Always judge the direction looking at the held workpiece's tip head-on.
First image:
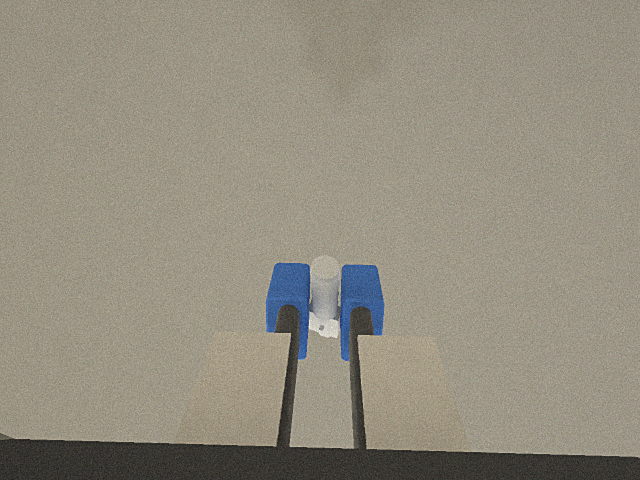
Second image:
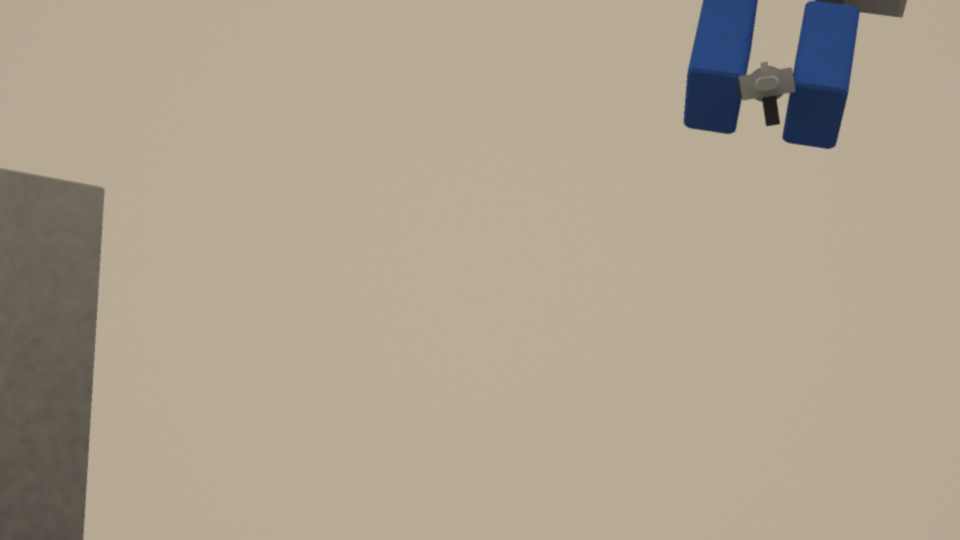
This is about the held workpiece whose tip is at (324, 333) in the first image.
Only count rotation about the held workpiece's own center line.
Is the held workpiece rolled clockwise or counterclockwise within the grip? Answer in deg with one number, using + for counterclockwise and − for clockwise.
17.8
